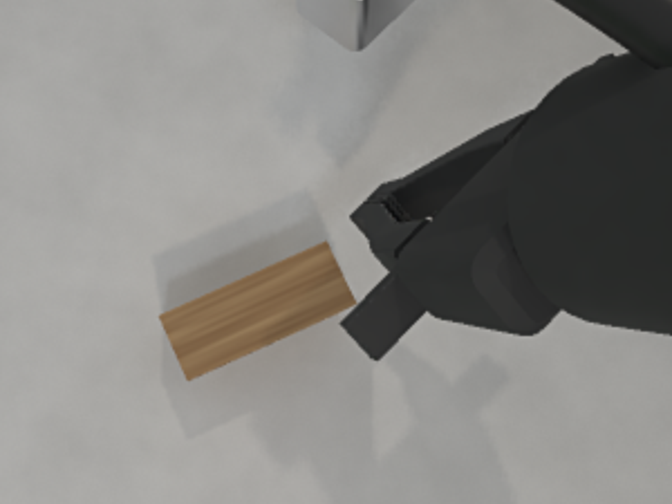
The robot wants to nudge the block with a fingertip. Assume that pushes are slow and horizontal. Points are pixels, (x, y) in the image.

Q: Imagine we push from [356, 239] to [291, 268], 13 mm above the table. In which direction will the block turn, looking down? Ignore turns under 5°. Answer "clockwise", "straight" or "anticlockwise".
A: anticlockwise
